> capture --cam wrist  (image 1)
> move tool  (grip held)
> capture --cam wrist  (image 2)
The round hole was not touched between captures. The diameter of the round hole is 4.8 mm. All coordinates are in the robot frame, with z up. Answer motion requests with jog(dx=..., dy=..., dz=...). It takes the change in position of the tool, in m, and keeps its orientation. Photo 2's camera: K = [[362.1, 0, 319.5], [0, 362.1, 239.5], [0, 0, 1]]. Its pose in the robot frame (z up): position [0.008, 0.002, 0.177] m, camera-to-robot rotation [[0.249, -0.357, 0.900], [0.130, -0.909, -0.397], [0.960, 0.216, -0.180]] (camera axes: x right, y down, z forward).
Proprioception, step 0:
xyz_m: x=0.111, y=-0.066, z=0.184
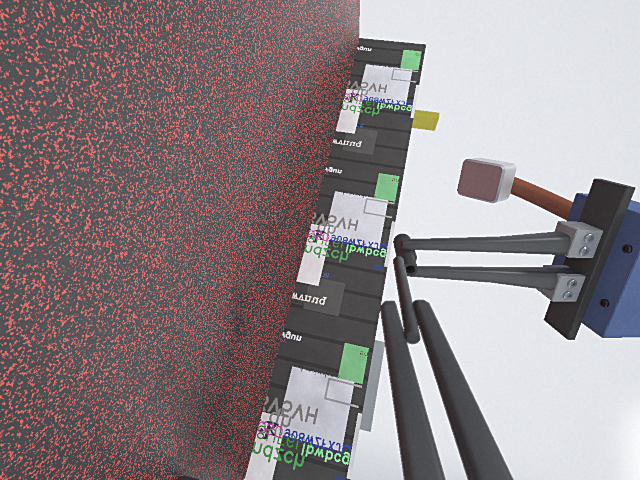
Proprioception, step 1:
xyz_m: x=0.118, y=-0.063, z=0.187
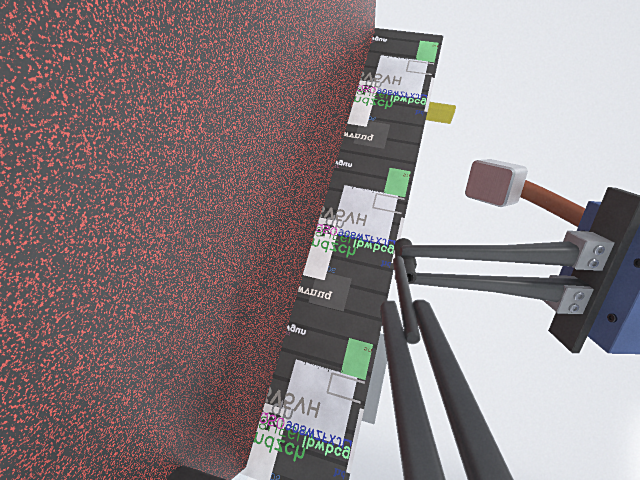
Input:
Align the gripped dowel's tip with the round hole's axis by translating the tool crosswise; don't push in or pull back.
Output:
jog(dx=0.001, dy=-0.019, dz=0.011)
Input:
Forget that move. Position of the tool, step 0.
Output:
x=0.111, y=-0.066, z=0.184
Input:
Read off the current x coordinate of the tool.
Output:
0.118 m
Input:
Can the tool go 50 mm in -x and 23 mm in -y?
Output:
jog(dx=-0.050, dy=-0.023, dz=0.000)
